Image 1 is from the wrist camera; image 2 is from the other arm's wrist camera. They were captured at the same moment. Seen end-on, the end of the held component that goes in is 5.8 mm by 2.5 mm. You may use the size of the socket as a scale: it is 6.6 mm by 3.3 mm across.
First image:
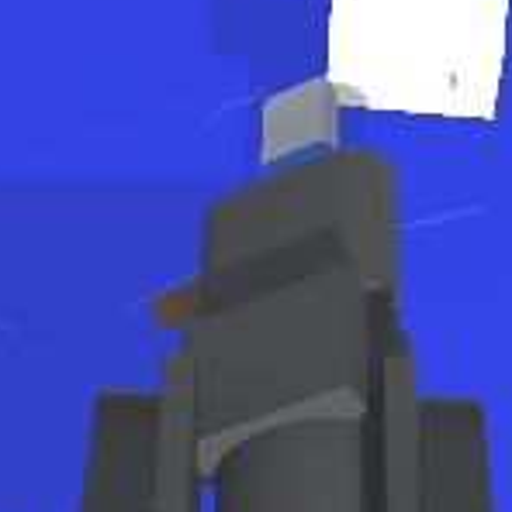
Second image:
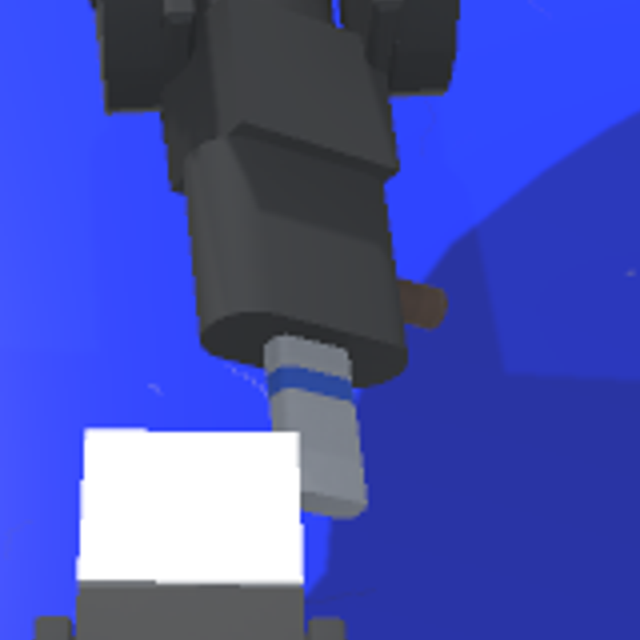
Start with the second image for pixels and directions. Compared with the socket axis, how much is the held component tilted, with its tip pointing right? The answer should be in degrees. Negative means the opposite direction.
5
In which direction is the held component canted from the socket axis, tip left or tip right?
Right
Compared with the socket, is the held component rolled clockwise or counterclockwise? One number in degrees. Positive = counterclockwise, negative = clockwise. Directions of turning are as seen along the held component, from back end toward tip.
31
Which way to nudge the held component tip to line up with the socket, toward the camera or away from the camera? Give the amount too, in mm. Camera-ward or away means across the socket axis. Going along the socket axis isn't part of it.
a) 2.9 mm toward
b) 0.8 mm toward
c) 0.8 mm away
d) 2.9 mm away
a
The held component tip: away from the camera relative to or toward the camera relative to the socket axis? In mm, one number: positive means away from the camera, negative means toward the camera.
2.9
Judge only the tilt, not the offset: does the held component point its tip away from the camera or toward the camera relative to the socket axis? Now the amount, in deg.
18° away
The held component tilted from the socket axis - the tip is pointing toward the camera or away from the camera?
Away
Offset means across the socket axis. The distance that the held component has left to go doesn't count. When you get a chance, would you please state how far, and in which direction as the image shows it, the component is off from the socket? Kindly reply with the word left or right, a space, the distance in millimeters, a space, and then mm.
right 8.2 mm
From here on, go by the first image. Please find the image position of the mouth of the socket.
(412, 79)
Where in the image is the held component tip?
(300, 97)
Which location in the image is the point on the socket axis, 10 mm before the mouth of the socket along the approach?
(400, 195)
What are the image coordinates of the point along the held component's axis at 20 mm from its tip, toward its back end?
(297, 288)
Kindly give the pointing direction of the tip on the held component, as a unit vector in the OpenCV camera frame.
[0.03, -0.74, 0.67]
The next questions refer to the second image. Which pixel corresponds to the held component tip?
(324, 505)
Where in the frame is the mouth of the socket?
(191, 486)
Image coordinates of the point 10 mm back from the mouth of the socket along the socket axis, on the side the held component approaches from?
(192, 375)
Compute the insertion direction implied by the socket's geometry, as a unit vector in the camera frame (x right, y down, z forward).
[-0.01, 0.74, -0.68]
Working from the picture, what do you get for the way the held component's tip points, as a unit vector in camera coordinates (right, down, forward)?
[0.08, 0.90, -0.42]
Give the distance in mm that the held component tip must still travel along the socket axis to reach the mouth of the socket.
0.9 mm
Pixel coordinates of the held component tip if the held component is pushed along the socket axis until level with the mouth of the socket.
(324, 516)
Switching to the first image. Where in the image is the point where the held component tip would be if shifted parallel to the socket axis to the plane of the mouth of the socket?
(301, 87)
